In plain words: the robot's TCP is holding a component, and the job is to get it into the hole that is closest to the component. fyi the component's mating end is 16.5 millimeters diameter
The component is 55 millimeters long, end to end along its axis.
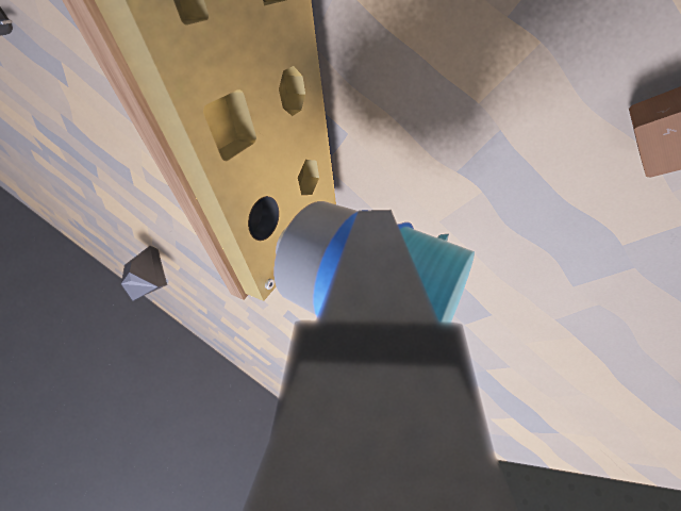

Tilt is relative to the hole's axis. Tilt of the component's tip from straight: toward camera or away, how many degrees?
Away, 3°
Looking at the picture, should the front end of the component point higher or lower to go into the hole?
lower
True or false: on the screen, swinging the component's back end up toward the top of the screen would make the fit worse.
False
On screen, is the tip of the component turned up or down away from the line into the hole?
up
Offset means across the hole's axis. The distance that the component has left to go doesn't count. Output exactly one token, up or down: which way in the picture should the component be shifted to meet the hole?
up
